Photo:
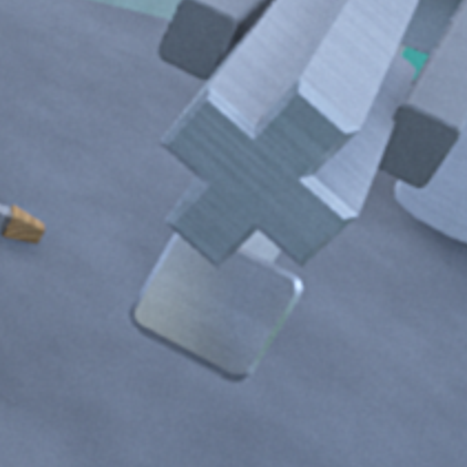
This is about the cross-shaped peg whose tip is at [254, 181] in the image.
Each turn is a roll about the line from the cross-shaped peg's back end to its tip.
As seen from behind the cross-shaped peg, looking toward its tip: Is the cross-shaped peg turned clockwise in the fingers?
no
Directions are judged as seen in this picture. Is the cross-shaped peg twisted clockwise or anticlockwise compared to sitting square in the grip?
clockwise
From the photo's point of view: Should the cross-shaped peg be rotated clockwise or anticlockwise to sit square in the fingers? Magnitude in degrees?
15 degrees anticlockwise
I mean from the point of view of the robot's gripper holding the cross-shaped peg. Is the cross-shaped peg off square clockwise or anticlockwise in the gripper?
anticlockwise
